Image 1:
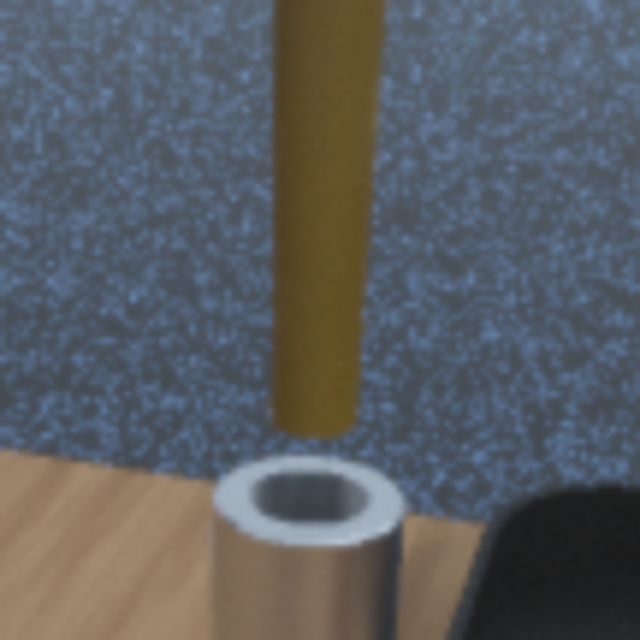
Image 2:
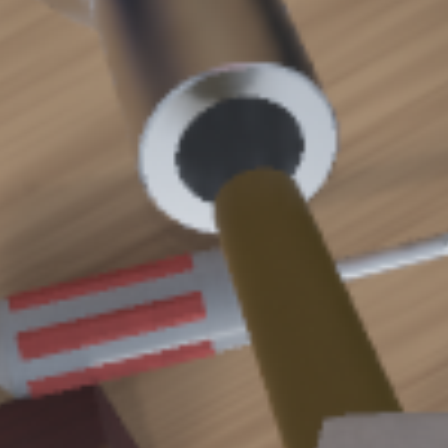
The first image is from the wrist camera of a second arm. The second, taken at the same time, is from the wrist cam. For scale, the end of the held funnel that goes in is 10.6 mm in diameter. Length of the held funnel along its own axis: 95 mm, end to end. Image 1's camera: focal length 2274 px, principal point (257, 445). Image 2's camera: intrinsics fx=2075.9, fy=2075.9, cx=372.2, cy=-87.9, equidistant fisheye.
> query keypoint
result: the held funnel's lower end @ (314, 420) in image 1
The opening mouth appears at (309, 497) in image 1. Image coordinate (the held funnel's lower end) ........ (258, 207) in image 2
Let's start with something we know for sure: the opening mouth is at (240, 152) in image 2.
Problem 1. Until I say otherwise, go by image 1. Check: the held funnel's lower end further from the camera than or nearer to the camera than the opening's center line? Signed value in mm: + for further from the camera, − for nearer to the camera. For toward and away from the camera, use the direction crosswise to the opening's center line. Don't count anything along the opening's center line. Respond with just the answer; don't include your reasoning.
0
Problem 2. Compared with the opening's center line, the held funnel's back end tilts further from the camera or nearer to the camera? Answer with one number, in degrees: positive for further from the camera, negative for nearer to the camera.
0
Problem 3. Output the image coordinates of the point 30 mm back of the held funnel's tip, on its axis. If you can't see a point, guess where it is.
(325, 125)
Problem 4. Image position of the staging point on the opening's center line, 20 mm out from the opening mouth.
(317, 311)
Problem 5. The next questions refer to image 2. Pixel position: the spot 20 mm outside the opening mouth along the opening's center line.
(287, 278)
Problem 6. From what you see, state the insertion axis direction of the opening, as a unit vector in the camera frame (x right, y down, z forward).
[-0.26, -0.45, 0.86]
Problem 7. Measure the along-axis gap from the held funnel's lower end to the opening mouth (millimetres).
9 mm
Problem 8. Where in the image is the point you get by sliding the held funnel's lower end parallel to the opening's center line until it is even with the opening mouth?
(238, 155)
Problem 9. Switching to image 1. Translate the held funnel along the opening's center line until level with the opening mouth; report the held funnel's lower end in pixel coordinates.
(310, 498)
